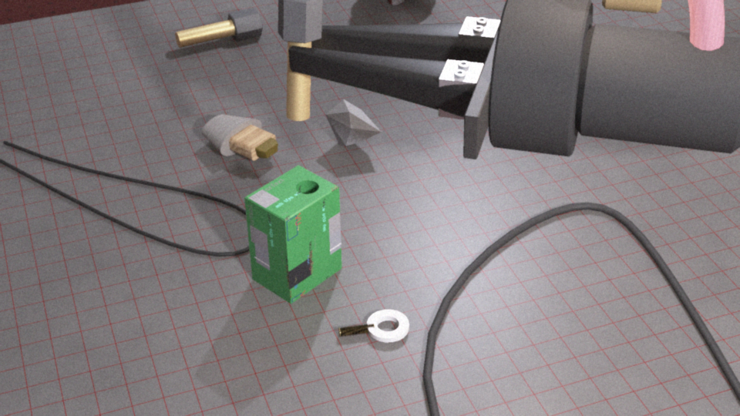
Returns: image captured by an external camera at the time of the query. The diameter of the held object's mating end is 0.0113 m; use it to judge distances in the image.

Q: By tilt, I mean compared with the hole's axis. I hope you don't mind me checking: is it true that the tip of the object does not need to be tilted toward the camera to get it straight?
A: Yes

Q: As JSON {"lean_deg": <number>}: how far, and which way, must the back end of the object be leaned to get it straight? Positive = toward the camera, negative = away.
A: {"lean_deg": 9}

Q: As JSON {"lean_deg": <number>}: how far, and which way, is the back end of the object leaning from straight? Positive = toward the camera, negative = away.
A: {"lean_deg": -9}

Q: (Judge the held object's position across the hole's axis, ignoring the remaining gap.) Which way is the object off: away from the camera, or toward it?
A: away

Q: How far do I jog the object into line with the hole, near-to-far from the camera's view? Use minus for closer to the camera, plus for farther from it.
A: -1 mm

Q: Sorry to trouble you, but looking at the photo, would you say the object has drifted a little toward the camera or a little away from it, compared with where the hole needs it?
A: away

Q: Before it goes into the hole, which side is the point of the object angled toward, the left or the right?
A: It's angled toward the left.

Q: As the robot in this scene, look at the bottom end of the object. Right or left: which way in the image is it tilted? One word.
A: left

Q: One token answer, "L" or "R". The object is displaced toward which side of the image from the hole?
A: L

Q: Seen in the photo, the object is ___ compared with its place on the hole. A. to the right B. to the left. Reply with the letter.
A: B

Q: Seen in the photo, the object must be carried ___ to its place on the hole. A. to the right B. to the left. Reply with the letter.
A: A
